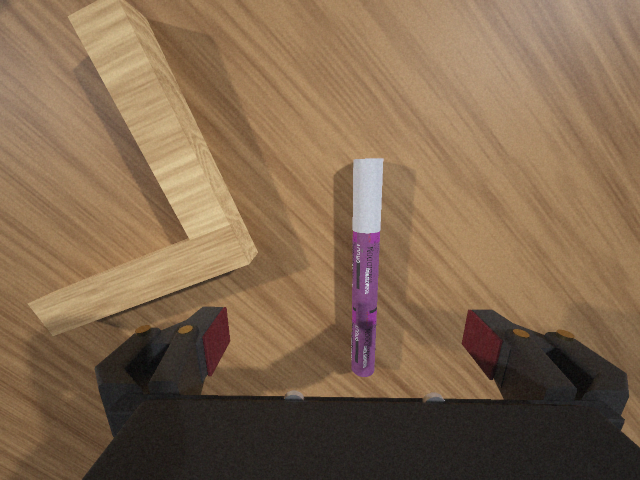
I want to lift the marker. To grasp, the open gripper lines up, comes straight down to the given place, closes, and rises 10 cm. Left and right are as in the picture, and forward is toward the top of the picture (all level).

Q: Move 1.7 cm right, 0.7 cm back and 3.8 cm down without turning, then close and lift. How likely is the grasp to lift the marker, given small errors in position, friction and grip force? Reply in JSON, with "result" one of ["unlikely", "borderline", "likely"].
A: {"result": "unlikely"}

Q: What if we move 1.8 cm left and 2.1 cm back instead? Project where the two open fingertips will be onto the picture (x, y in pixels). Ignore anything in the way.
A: [195, 363] and [417, 366]

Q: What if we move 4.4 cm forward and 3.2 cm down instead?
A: [242, 212] and [444, 213]

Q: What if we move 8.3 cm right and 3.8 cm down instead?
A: [394, 286] and [575, 288]

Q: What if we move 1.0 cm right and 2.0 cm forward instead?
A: [248, 283] and [496, 285]

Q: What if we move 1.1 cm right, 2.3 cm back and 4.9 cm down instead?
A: [275, 310] and [434, 312]
